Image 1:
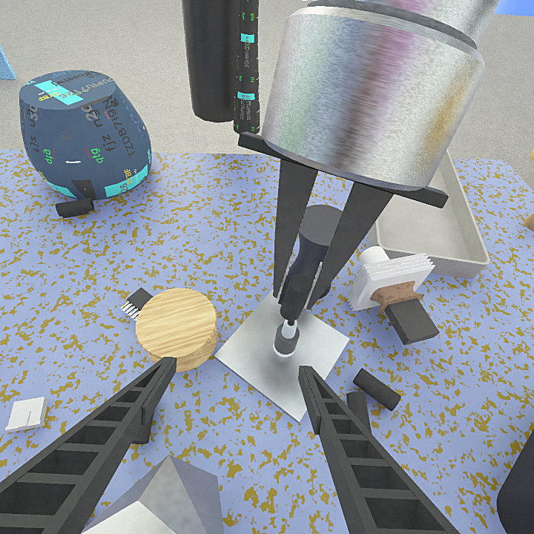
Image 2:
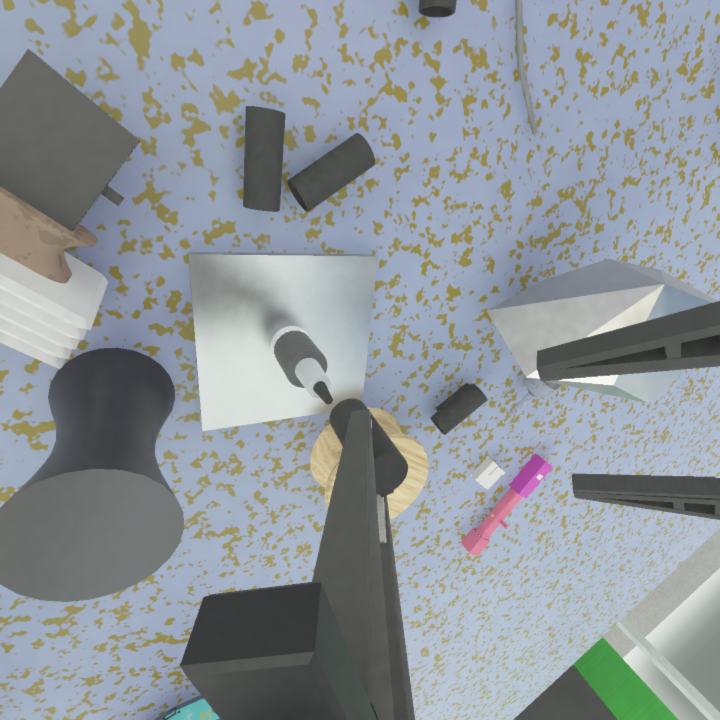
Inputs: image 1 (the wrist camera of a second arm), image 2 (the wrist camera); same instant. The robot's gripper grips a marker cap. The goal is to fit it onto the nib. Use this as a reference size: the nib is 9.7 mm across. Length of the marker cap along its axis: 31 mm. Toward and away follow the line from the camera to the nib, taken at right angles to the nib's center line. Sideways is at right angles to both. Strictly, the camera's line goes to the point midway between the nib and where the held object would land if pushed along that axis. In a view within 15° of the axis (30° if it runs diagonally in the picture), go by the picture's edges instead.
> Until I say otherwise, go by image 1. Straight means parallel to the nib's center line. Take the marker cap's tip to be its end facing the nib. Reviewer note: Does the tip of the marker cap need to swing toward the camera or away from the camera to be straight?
The tip needs to swing 3° away from the camera.
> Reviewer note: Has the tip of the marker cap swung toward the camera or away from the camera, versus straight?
The tip has swung 3° toward the camera.
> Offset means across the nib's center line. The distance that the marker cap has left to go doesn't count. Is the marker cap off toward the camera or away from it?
toward
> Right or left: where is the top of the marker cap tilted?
right
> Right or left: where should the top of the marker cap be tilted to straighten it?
left
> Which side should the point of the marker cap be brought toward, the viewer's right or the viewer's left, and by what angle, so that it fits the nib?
The viewer's right, 3°
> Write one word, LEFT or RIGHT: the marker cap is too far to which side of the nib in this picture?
LEFT
